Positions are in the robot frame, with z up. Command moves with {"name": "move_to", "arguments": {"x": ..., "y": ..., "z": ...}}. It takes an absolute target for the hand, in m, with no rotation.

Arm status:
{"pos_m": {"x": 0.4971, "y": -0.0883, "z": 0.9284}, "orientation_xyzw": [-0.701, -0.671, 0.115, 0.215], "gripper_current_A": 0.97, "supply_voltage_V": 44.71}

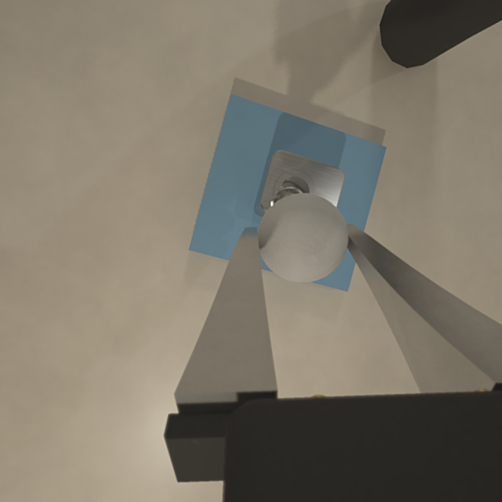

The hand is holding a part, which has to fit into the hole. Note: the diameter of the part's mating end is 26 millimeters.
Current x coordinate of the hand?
0.4971
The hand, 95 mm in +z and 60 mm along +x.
{"name": "move_to", "arguments": {"x": 0.5571, "y": -0.0883, "z": 1.0234}}
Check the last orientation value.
[-0.701, -0.671, 0.115, 0.215]
